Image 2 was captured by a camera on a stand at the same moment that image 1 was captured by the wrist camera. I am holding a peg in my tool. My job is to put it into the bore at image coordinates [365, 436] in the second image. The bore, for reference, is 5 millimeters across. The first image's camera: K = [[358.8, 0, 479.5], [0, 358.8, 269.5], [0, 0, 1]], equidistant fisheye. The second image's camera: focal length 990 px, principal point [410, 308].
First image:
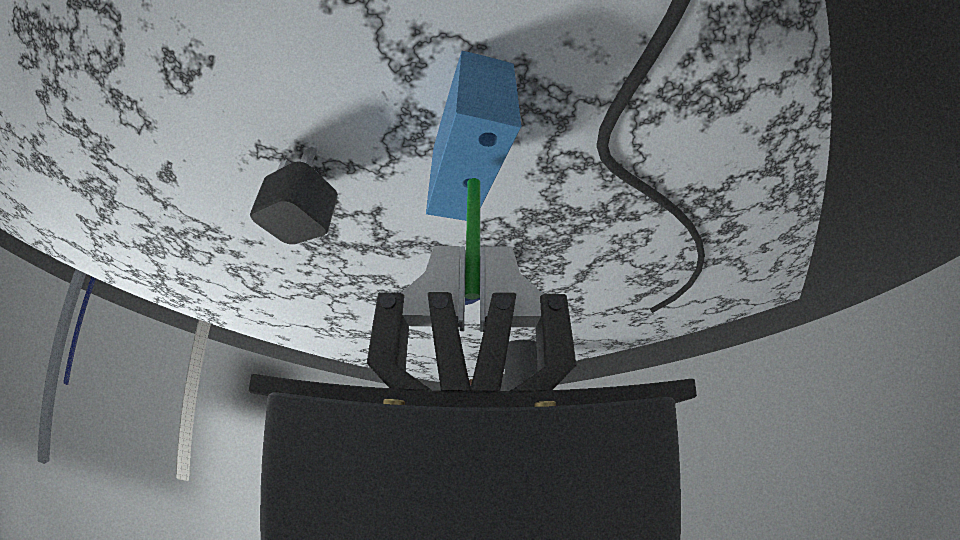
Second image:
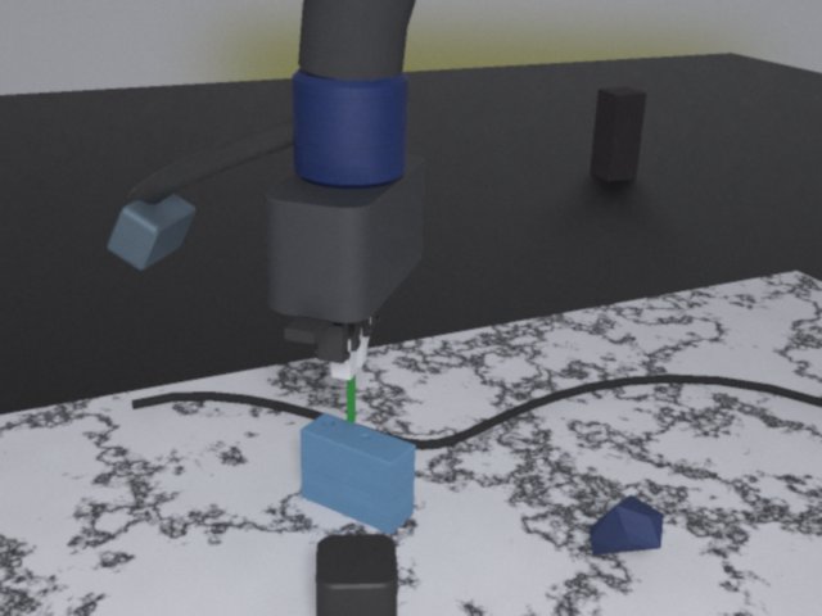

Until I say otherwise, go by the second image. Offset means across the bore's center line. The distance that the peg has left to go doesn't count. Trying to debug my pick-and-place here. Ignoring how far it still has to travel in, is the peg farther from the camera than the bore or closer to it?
Farther
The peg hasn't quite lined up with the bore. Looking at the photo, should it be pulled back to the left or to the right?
It should be pulled back to the right.
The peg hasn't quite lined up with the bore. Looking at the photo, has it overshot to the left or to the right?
It has overshot to the left.
